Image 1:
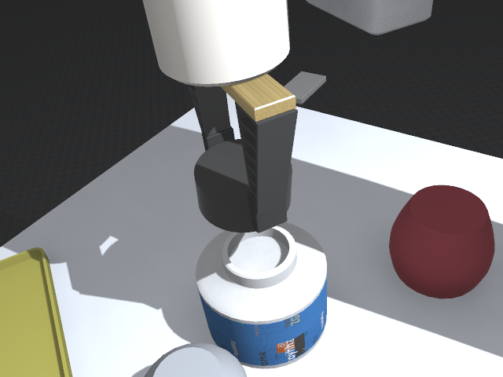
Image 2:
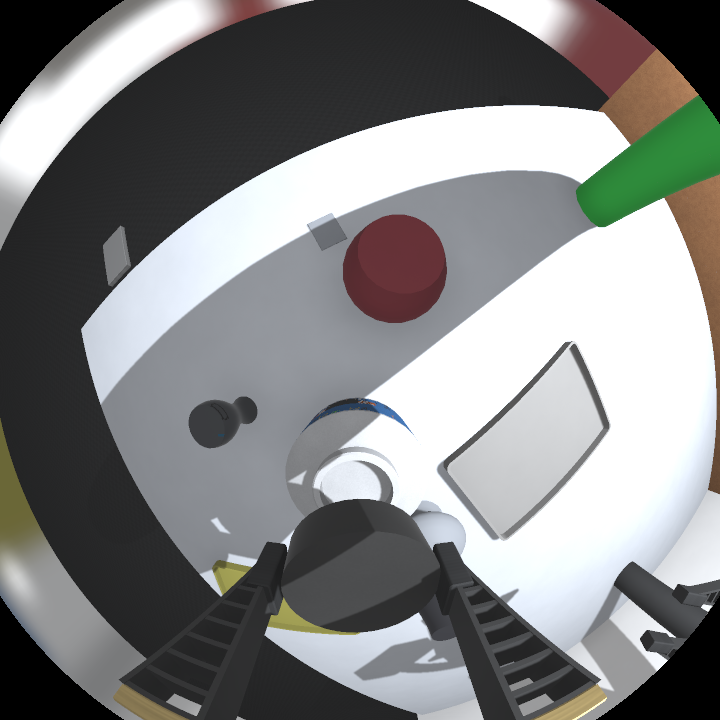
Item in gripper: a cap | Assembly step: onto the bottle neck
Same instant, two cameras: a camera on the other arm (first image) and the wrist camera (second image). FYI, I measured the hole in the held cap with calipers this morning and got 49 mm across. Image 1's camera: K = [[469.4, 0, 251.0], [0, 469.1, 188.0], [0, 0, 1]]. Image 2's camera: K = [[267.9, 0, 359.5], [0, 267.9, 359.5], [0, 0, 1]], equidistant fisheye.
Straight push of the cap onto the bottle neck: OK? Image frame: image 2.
No. Tilt the cap's rear end 5° left and 2° farther from the camera, pivoting on its leading end. Shift the cap 0.8 mm left and 4.6 mm closer to the camera. Then slide it straight on.
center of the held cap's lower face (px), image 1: x=244, y=197
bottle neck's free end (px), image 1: x=258, y=248
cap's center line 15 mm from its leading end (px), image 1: x=243, y=178
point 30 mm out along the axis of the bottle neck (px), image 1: x=253, y=214
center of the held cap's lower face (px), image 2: x=356, y=553
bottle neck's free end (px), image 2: x=356, y=493
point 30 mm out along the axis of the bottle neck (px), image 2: x=355, y=524
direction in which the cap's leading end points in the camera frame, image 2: [-0.10, 0.04, 0.99]
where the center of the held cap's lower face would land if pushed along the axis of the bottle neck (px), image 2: x=357, y=500
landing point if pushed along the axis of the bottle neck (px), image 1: x=252, y=251
